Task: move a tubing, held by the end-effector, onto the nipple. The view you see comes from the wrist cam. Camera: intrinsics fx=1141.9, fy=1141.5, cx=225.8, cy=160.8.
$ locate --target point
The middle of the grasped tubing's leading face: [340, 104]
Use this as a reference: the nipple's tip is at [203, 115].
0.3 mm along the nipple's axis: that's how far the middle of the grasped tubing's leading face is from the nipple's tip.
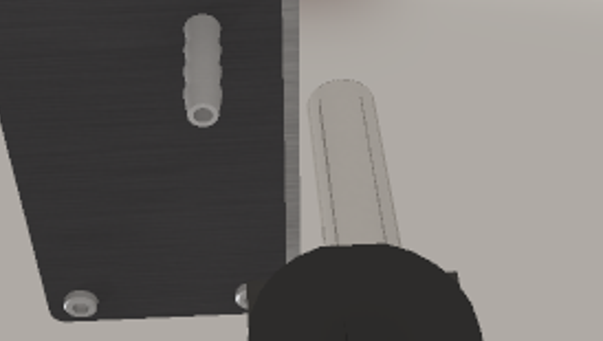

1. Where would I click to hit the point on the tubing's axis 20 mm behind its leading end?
[359, 231]
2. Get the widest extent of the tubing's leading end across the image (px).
68 px
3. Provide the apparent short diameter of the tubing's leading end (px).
51 px
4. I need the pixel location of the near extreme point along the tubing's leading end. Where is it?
[339, 77]
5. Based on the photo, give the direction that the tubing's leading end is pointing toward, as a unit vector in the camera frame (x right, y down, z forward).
[-0.02, -0.68, 0.73]
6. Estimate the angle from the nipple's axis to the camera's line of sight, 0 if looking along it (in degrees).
43°
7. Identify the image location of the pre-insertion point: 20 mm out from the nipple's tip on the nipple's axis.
[204, 247]
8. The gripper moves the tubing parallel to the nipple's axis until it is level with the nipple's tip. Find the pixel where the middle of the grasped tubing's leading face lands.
[340, 102]
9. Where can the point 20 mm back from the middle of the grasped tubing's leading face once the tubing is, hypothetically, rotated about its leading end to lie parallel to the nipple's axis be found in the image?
[358, 236]
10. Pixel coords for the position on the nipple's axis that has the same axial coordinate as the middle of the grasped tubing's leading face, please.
[203, 117]
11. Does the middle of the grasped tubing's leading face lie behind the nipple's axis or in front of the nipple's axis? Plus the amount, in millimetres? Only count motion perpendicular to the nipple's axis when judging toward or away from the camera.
in front, 0.5 mm
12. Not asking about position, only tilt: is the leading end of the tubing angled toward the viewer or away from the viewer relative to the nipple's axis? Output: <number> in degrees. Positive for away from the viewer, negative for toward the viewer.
2
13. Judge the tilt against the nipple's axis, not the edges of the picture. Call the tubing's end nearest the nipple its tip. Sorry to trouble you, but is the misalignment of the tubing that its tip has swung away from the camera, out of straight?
Yes
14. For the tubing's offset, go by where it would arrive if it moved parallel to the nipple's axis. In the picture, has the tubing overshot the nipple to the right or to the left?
It has overshot to the right.
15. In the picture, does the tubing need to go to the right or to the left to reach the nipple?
It needs to go to the left.
